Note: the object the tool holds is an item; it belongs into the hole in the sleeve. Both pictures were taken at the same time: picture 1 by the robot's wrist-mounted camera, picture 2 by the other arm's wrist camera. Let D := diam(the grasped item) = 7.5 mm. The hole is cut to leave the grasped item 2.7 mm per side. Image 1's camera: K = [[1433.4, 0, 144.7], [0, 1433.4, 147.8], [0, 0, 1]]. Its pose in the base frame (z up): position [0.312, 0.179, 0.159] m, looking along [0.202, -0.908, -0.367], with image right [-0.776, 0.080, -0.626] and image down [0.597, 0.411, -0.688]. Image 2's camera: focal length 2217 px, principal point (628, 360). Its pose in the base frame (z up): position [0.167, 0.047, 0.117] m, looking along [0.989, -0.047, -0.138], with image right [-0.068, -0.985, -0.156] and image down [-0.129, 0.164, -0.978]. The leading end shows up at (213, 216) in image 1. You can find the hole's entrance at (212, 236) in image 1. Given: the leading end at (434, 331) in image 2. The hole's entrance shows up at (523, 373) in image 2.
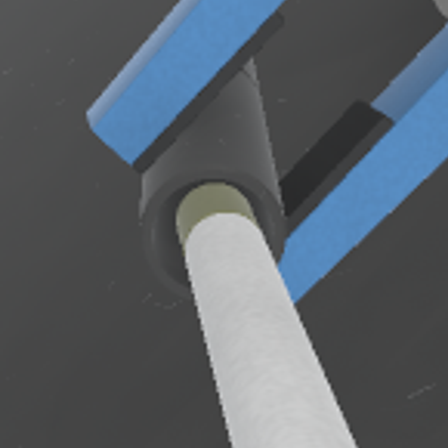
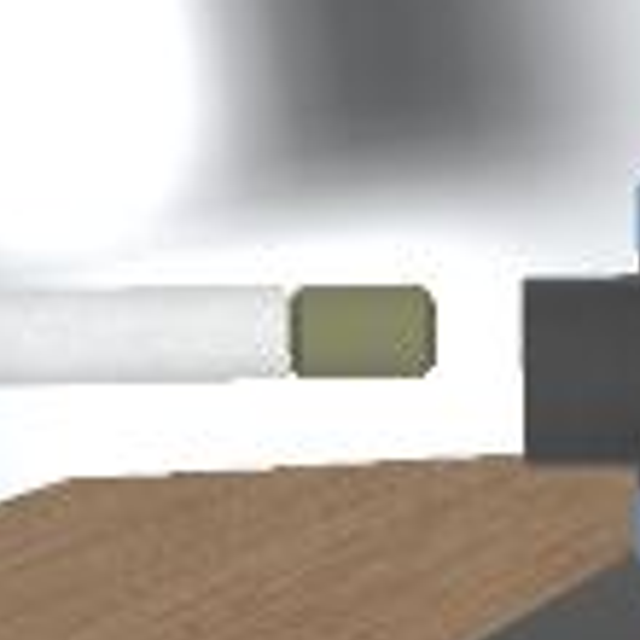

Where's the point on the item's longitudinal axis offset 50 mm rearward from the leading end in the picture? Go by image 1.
(287, 433)
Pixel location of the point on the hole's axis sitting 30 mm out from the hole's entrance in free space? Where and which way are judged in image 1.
(221, 366)
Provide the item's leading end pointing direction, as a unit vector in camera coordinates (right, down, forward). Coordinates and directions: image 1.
[-0.05, -0.24, 0.97]
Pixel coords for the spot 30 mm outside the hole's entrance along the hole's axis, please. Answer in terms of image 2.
(143, 379)
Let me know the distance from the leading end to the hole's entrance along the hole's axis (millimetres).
6.9 mm
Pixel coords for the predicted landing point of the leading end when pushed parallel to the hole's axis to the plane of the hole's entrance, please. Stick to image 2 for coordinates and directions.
(522, 329)
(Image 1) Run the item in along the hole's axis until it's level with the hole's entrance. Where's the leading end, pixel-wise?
(211, 193)
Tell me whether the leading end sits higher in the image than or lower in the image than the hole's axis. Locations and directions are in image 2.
higher
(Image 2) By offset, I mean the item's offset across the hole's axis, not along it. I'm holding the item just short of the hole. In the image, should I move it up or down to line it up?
down
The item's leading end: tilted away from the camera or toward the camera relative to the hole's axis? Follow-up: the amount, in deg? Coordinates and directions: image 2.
away, 6°
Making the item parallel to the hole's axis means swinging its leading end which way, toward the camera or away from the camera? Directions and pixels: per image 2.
toward
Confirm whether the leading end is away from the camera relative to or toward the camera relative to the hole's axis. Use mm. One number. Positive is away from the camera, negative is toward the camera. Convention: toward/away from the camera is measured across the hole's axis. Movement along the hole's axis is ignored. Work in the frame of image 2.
-3.4
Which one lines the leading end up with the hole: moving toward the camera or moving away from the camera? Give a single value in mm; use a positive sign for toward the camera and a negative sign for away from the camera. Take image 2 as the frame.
-3.4
